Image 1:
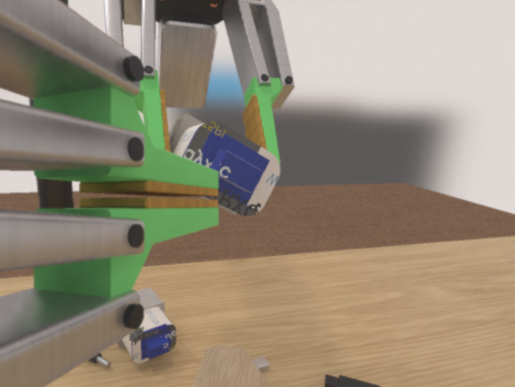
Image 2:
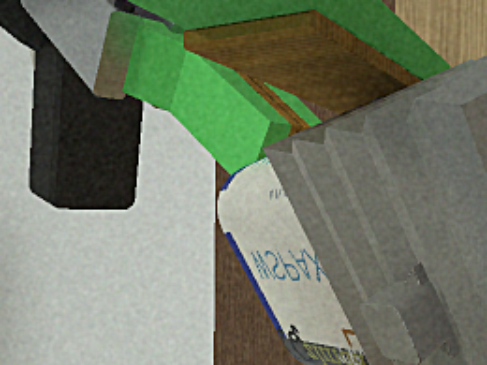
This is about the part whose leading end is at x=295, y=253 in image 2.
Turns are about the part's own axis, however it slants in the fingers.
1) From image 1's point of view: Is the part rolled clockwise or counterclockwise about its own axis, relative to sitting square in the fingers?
Clockwise
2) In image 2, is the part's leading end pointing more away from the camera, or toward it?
Away
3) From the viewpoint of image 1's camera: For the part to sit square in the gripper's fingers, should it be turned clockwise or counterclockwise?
Counterclockwise
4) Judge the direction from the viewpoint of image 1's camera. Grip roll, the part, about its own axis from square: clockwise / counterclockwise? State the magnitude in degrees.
Clockwise, 29 degrees
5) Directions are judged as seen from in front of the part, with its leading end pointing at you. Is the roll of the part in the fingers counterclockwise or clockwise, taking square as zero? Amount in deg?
Clockwise, 29 degrees
